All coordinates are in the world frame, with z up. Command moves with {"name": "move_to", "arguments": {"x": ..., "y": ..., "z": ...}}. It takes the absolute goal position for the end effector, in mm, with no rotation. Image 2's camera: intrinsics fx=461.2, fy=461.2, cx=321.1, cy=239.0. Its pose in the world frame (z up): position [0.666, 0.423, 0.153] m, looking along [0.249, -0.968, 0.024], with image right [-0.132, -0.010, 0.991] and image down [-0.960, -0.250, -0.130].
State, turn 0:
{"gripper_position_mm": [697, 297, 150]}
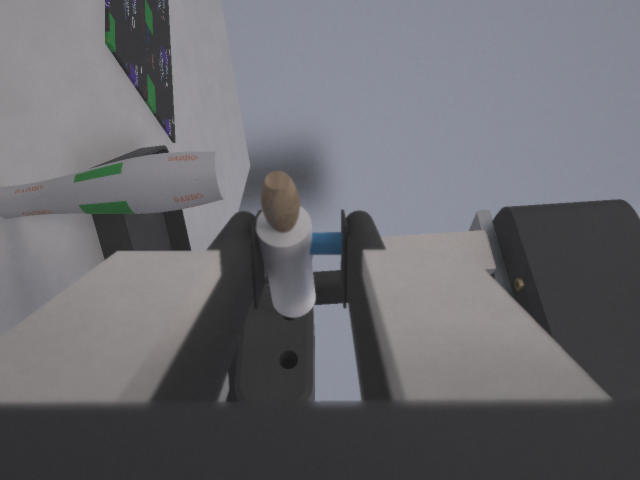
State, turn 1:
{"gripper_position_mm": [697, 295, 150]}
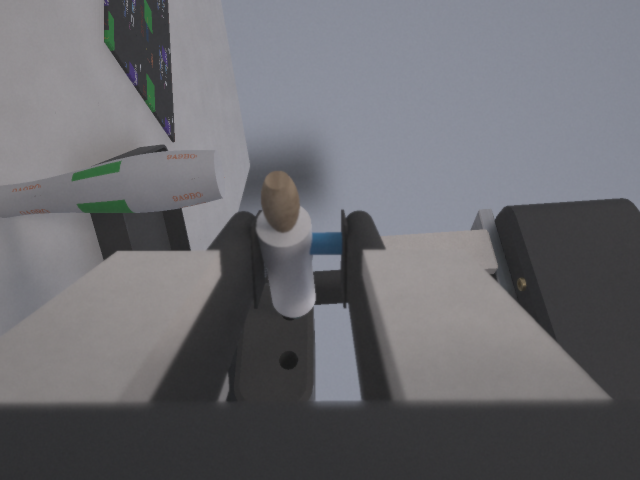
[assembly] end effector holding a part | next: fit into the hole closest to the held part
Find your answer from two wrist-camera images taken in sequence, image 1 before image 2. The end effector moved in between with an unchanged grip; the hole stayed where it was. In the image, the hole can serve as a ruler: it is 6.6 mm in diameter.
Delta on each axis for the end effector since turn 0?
[0, -2, 0]
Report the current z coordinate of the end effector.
150
